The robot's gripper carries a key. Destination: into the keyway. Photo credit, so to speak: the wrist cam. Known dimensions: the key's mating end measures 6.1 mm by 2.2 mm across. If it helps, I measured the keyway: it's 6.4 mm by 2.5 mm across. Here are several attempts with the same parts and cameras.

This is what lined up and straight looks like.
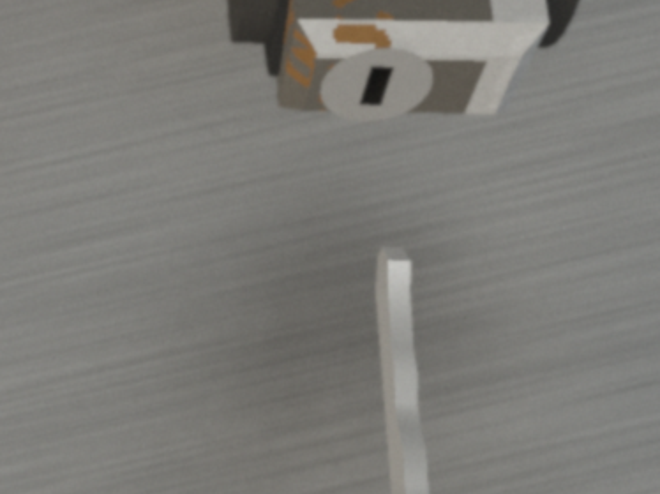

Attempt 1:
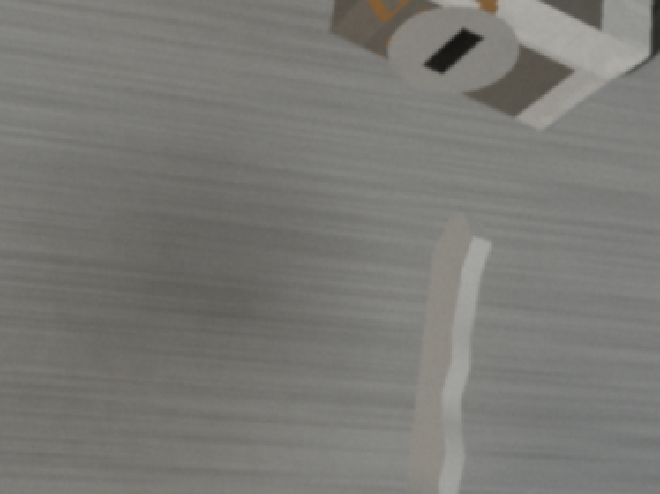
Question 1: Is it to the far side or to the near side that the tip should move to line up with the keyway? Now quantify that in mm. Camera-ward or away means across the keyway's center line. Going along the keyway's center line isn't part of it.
Near side, 7.8 mm

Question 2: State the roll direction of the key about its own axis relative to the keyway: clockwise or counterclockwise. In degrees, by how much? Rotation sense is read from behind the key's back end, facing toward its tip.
Clockwise, 2 deg

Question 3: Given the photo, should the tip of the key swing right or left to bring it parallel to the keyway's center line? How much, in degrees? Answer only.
Left, 1 deg

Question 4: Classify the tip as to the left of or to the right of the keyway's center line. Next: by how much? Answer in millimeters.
Right, 2.7 mm

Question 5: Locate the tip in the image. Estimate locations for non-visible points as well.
(465, 218)
